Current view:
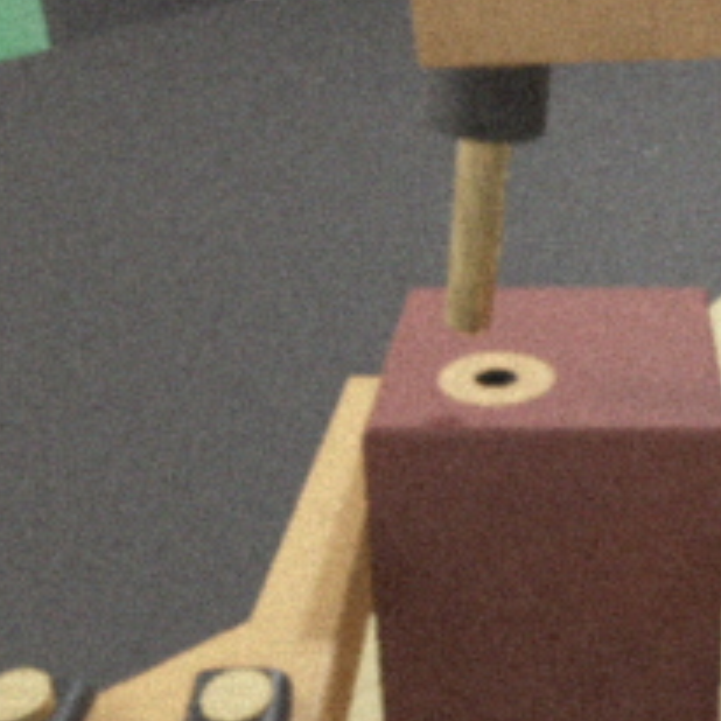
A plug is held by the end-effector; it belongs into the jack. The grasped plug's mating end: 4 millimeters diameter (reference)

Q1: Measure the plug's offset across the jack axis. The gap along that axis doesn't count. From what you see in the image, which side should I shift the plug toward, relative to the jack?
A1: The right
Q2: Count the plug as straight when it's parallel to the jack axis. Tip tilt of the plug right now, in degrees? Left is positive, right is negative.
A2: +7°
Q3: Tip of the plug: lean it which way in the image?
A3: Right
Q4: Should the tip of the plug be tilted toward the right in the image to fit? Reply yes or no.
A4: yes
